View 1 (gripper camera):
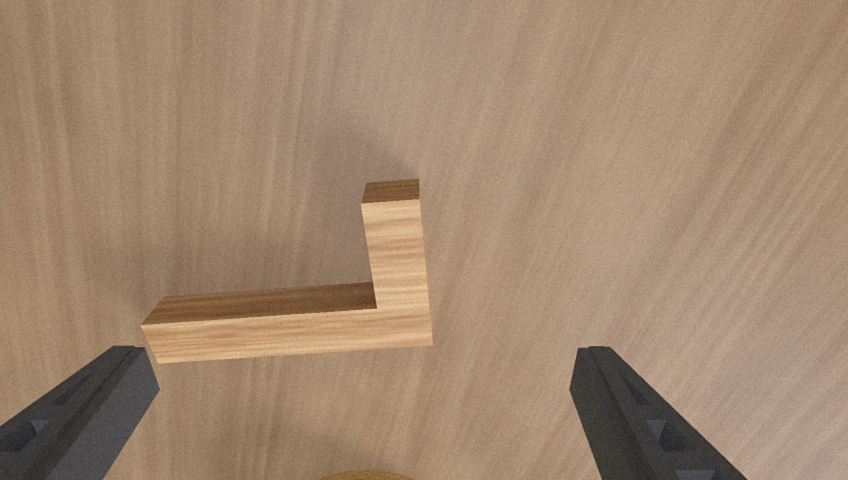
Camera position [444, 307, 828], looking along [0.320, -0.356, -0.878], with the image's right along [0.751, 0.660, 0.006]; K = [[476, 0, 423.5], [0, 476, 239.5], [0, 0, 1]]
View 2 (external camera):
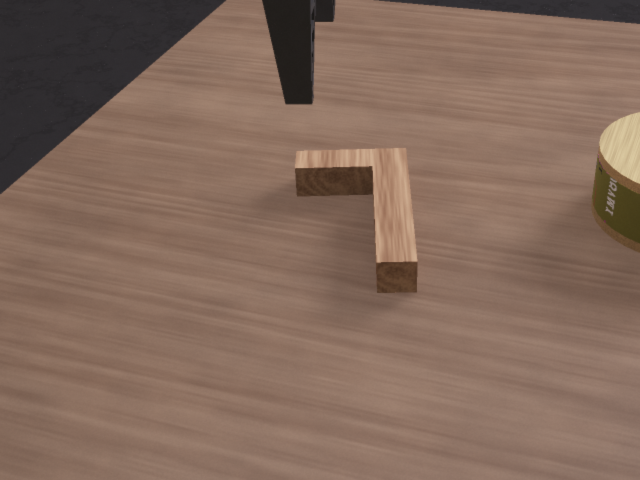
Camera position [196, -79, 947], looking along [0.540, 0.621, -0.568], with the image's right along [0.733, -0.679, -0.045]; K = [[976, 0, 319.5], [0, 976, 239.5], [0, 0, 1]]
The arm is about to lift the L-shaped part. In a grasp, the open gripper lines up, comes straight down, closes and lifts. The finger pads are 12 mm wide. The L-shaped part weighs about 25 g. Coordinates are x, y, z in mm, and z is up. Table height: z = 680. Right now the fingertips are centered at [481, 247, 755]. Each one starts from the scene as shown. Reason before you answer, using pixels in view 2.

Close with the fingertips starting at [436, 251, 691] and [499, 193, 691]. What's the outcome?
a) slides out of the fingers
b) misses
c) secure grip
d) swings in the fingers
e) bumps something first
Open fingertips: [244, 203] and [419, 197]
Their height above the table: 11 mm
Way in: clear.
The fingers overlap it by 6 mm from their tips.
Width at the pads: 17 mm
Once gripped, the pads press on it head-on.
Weight: about 25 g
Center of mass: [375, 202], 8 mm horizontally from the middle of where it's gripped
The pads can hold that.
Answer: c

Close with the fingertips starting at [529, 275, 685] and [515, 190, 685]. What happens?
Open fingertips: [347, 132] and [445, 197]
Their height above the table: 5 mm
Way in: clear.
The fingers overlap it by 12 mm from their tips.
They only catch its edge, so the first finger pushes it aside.
Answer: A finger catches its edge, and pushes it aside.
